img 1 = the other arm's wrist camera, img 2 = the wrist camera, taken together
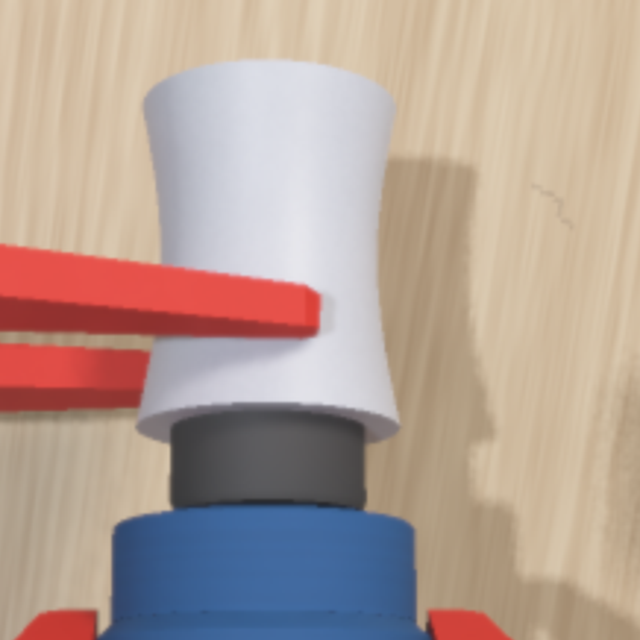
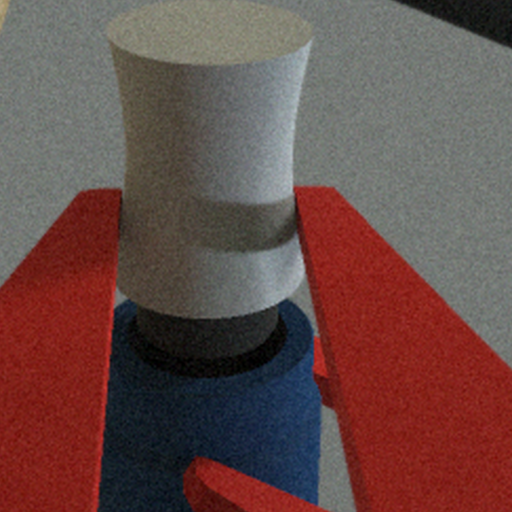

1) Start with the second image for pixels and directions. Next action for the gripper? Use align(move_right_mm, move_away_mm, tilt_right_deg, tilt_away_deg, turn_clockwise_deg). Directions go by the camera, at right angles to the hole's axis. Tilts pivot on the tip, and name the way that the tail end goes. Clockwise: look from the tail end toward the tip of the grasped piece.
align(0.0, -0.3, 0, 0, 0)
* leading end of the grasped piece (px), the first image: (268, 513)
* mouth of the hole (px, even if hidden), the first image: (264, 527)
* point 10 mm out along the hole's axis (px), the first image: (265, 432)
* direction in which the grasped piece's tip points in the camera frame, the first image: [0.01, 0.98, -0.22]
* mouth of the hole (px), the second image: (207, 331)
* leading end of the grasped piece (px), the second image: (207, 321)
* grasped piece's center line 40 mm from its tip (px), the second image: (210, 59)
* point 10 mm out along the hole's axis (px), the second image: (208, 269)
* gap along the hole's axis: 1.5 mm
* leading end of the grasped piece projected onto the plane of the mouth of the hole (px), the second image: (207, 330)
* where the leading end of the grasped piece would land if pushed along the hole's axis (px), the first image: (268, 527)
